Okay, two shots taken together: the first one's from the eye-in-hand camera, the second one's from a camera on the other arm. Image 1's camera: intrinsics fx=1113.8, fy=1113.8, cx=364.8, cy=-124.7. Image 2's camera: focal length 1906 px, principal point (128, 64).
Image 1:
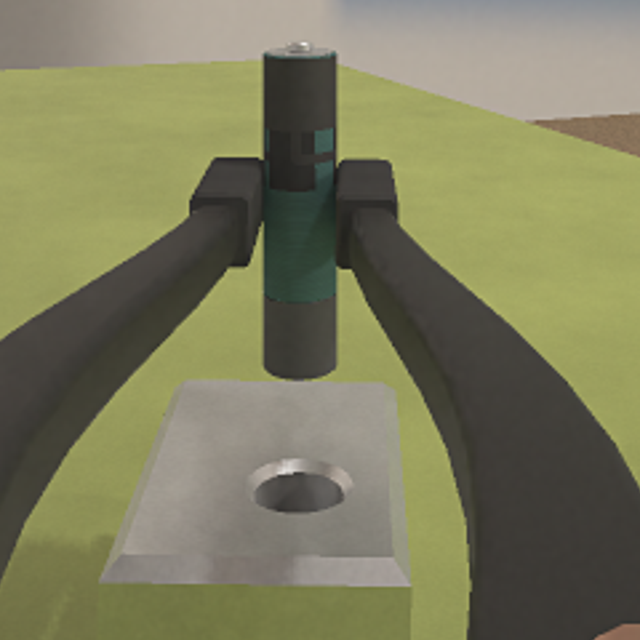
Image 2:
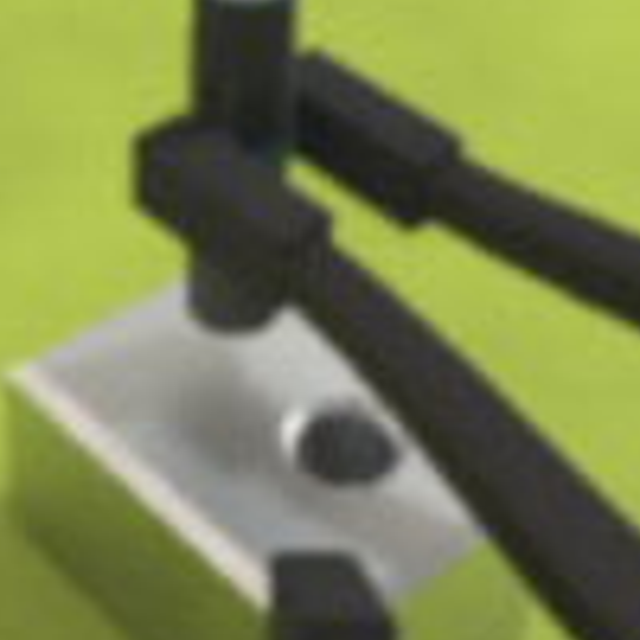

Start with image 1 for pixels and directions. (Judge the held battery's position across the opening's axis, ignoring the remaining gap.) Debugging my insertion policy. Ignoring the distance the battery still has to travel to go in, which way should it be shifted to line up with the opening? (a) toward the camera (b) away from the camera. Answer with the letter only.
a
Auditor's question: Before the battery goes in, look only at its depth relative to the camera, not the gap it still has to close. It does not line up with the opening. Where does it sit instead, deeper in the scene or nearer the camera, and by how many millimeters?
Deeper in the scene, 17.2 mm
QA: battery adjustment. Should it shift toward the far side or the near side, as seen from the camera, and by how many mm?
Near side, 17.2 mm
